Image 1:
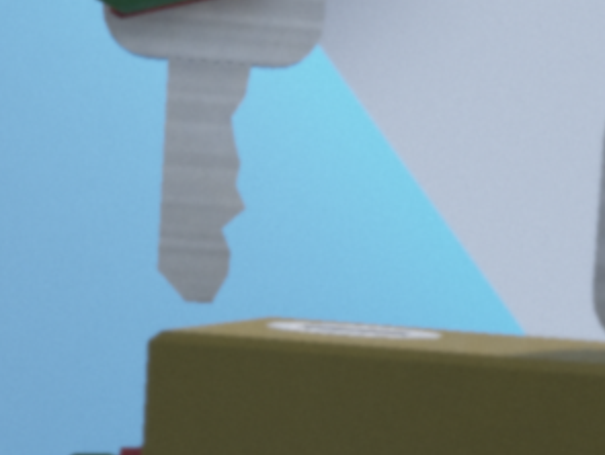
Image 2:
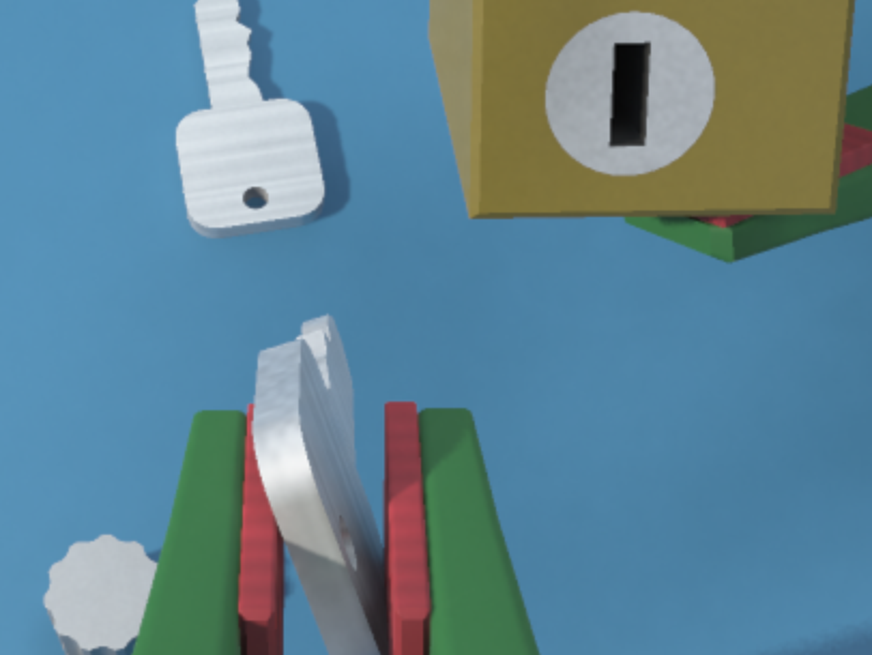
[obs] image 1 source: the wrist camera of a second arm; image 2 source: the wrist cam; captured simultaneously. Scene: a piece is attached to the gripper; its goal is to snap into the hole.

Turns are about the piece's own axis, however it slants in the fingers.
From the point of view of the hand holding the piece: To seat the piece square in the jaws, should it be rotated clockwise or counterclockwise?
clockwise
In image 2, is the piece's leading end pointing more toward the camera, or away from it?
away
